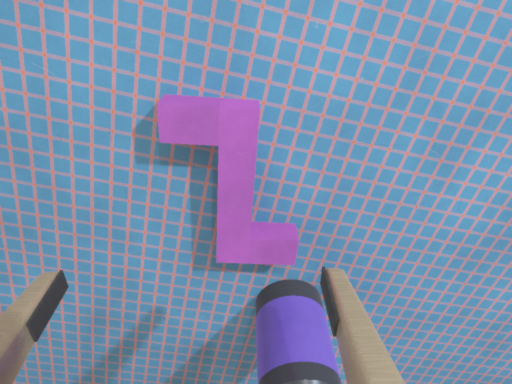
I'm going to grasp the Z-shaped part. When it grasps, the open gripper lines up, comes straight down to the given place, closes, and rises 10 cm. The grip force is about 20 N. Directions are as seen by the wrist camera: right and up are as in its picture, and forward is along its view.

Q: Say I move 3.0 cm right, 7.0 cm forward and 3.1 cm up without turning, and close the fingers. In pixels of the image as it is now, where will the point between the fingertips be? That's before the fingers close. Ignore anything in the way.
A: [270, 191]

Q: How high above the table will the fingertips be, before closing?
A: 0.8 cm

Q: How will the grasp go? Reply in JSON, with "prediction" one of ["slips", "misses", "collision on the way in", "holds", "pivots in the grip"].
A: {"prediction": "holds"}

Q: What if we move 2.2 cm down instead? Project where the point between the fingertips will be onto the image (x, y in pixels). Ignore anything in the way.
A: [194, 335]

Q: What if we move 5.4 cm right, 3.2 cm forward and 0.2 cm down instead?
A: [324, 263]

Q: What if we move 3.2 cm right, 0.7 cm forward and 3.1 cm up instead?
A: [281, 192]

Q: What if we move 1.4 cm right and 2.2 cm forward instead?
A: [236, 264]

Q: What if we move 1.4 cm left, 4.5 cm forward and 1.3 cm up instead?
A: [181, 228]

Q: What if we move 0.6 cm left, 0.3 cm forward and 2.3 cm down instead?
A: [178, 335]
